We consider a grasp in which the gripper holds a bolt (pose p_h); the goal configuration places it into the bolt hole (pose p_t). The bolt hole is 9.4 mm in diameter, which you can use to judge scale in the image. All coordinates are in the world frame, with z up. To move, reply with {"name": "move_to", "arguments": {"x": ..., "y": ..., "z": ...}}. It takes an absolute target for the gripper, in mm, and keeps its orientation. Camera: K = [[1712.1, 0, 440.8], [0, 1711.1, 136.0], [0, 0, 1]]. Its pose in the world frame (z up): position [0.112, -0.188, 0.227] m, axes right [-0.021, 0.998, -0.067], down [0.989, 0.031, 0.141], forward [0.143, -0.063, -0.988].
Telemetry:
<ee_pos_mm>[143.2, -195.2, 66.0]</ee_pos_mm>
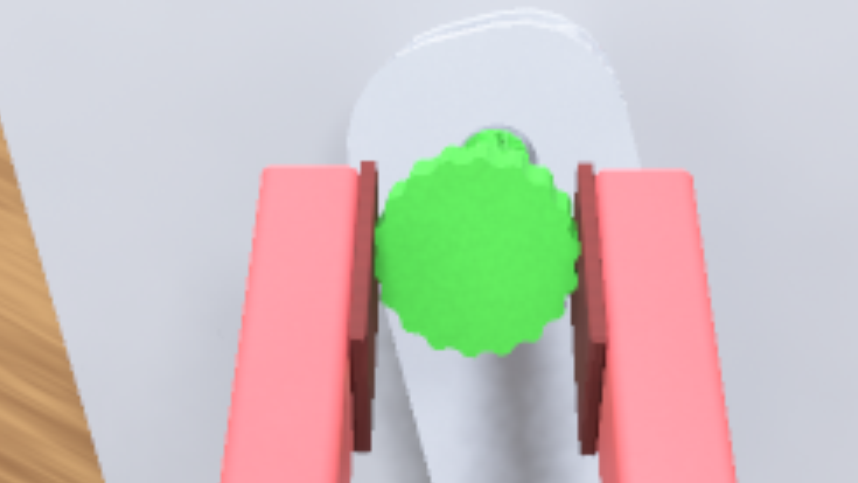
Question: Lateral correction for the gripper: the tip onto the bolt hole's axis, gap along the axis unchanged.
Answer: {"name": "move_to", "arguments": {"x": 144.7, "y": -195.1, "z": 66.0}}
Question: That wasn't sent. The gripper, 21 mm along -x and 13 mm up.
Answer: {"name": "move_to", "arguments": {"x": 122.2, "y": -195.2, "z": 79.0}}
